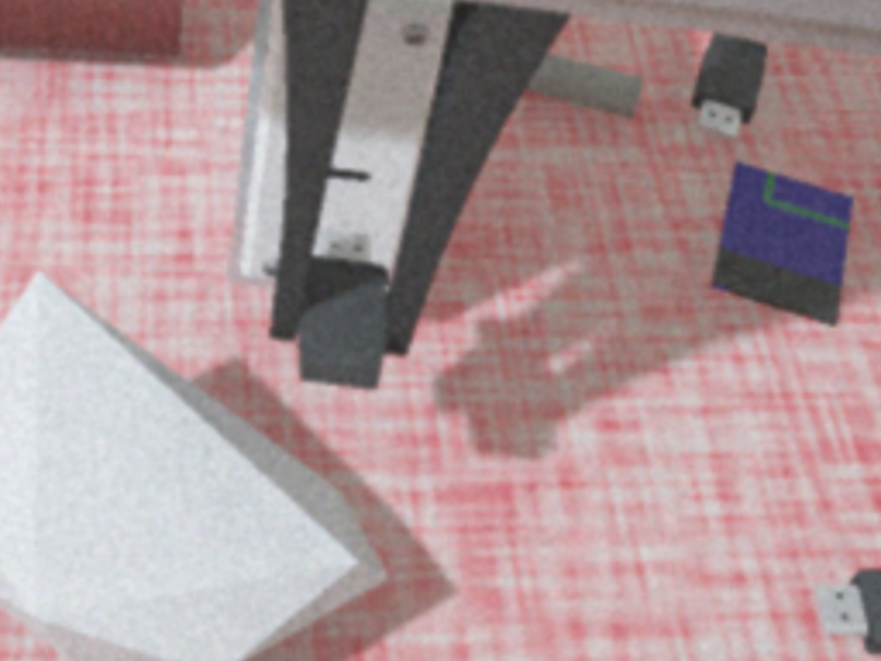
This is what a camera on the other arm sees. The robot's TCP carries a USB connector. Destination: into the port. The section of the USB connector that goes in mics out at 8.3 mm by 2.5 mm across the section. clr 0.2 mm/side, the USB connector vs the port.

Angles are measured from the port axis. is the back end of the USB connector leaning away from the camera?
no
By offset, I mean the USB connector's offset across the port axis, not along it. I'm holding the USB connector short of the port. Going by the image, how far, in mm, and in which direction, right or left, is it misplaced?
0.8 mm, right
